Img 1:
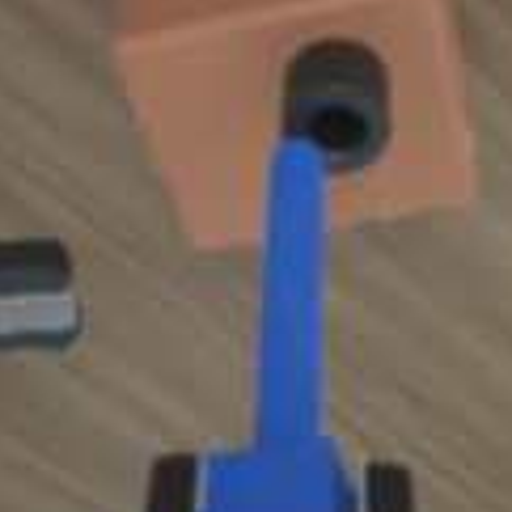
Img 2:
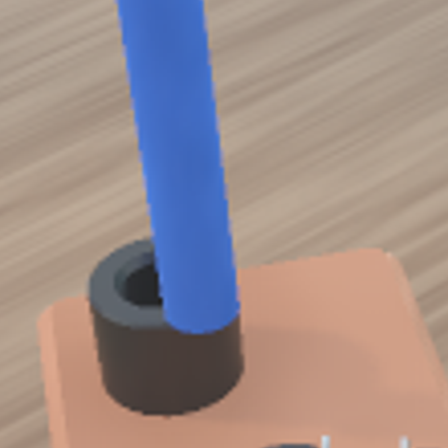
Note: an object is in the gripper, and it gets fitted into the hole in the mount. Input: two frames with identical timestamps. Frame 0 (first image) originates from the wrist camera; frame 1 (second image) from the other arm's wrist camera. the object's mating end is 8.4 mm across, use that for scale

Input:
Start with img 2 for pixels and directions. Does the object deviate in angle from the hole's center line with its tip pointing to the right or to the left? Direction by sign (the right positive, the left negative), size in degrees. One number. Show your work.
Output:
Tip at (202, 309)
30 mm back along its center line: (170, 78)
If it were straight, that would be at (174, 79)
The difference has a component of 4.1 px to the left
At about 9.9 px/mm, that's 4.1 / 9.9 = 0.4 mm
Its back end leans asin(0.4 / 30) = 1° that way, so its tip points to the right
Final answer: 1

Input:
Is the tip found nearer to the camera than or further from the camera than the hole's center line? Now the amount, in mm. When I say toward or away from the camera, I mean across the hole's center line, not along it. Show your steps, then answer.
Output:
Img 2: tip at (202, 309), hole at (160, 278)
Img 1: tip at (297, 161), hole at (335, 133)
Let g be the gap along the axis, d the offset away from img 2's camera, and s the offset to the right in img 2
s ≈ 4.2 mm
In img 2 it looks -4.0 mm out along the axis: 0.79 g + 0.61 d - 0.01 s = -4.0
In img 1 it looks -5.9 mm across the axis (right is positive): 0.98 d + 0.18 s = -5.9
Solving: g = 0.2 mm, d = -6.8 mm
Final answer: Nearer, 6.8 mm
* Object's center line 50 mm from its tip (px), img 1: (288, 394)
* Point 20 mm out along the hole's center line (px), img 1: (334, 217)
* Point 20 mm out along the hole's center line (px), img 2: (141, 132)
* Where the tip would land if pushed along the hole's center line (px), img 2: (202, 310)
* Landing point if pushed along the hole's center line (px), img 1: (297, 160)
